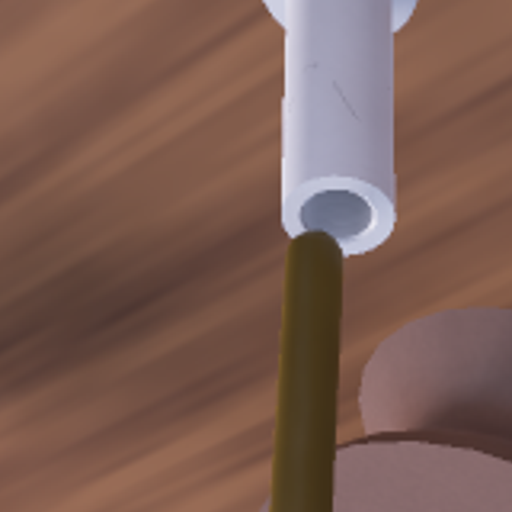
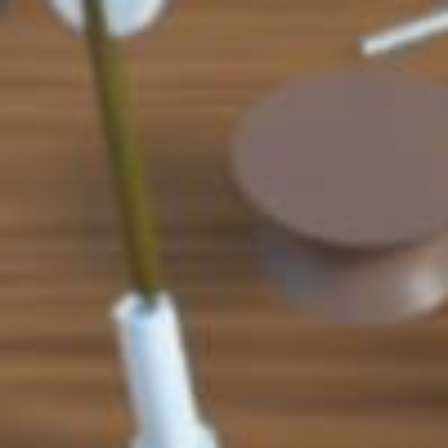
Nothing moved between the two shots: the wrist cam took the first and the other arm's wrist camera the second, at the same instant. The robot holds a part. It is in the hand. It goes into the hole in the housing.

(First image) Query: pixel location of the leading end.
(315, 237)
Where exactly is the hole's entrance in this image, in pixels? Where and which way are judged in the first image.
(338, 216)
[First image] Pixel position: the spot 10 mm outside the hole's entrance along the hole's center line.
(337, 328)
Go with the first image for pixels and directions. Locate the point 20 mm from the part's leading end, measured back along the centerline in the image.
(303, 474)
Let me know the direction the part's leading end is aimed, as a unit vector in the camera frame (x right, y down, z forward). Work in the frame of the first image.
[-0.03, -0.86, 0.51]
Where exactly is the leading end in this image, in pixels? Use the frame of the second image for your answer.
(150, 299)
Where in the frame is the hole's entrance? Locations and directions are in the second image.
(142, 306)
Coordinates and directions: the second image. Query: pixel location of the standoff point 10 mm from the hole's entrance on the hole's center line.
(128, 244)
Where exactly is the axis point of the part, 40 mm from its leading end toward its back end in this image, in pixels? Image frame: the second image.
(101, 33)
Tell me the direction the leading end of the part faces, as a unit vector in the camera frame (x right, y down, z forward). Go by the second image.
[0.19, 0.88, 0.44]
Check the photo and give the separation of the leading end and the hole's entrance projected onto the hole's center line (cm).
0.15 cm
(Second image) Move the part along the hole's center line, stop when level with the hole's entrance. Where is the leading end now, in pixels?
(152, 308)
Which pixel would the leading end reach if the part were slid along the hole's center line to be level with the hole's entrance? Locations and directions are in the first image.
(316, 221)
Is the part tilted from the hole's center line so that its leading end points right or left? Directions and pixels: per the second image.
left
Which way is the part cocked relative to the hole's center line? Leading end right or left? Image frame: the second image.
left
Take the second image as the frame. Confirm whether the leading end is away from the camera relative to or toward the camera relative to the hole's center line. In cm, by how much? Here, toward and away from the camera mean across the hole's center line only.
toward, 0.10 cm
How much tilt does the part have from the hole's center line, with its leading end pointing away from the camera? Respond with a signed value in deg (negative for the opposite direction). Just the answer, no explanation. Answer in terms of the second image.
1
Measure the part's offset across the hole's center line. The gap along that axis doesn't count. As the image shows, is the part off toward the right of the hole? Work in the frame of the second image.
Yes
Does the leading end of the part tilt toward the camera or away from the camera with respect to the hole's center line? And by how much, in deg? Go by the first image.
toward, 1°
